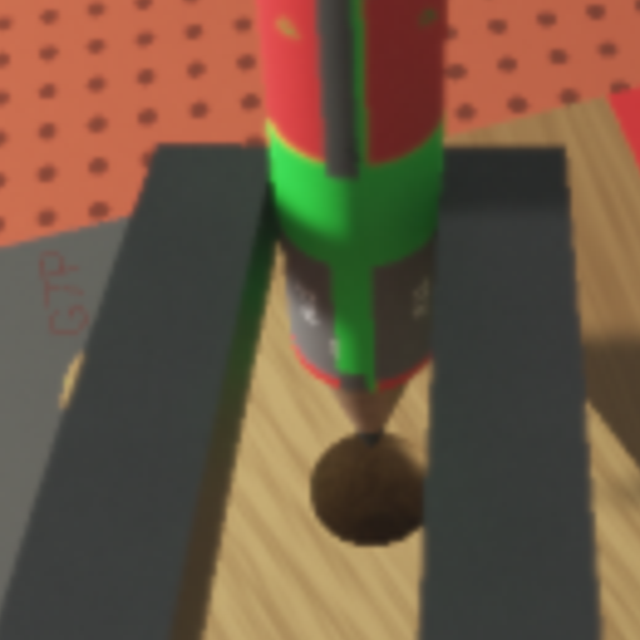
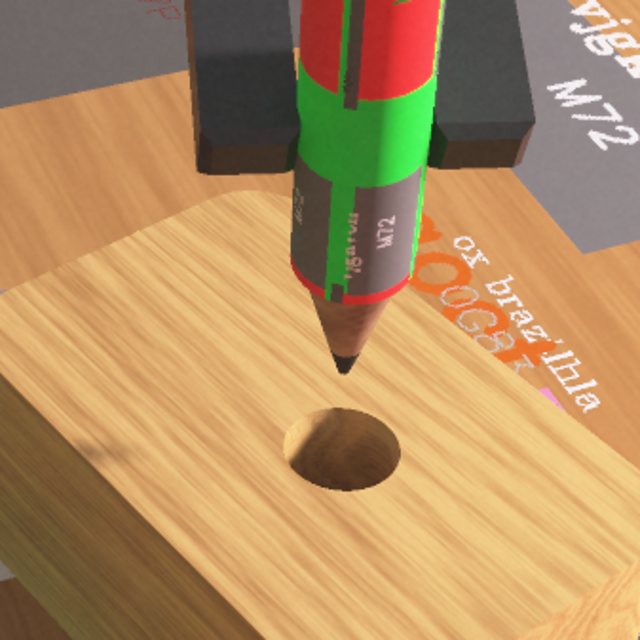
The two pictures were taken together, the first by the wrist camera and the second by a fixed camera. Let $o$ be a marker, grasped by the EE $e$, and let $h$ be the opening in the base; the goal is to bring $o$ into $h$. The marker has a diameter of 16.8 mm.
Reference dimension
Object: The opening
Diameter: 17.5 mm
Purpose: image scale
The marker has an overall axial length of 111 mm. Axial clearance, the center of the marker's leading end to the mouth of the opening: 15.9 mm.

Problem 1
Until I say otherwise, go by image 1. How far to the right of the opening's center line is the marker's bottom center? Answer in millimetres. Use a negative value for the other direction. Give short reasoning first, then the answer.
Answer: Bottom at (370, 441), opening at (372, 488)
Gap along the axis ≈ 15.9 mm
Pushed straight in, it lands at (379, 488)
Its miss has a component of 6.6 px right
Scale that way ≈ 7.34 px/mm
Offset = 6.6 / 7.34 = 0.9 mm
Final answer: 0.9
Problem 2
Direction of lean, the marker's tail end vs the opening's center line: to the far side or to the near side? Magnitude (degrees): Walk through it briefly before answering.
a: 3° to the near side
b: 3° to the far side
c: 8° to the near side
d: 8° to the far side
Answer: If it were straight, the marker would be seen about 24° from end-on
It's seen about 32° from end-on
Its tail end leans 32 - 24 = 8° to the far side, so its bottom points to the near side
Final answer: d
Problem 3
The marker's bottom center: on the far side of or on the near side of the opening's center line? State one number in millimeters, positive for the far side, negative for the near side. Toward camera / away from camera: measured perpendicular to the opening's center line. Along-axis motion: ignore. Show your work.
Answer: Image 1: bottom at (370, 441), opening at (372, 488)
Image 2: bottom at (343, 370), opening at (342, 448)
Let g be the gap along the axis, d the offset away from image 1's camera, and s the offset to the right in image 1
s ≈ 0.9 mm
In image 1 it looks 5.9 mm out along the axis: 0.38 g + 0.92 d - 0.01 s = 5.9
In image 2 it looks 11.2 mm out along the axis: 0.71 g - 0.64 d - 0.28 s = 11.2
Solving: g = 16.0 mm, d = -0.2 mm
Final answer: -0.2
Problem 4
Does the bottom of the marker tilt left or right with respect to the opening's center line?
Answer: Left
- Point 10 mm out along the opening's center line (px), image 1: (367, 459)
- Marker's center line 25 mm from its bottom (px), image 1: (365, 324)
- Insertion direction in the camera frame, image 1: [0.00, 0.64, 0.77]
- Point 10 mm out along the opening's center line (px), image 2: (347, 399)
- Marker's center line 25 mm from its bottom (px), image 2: (353, 251)
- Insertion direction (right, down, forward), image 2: [-0.03, 0.74, 0.67]
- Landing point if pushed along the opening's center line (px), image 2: (335, 448)
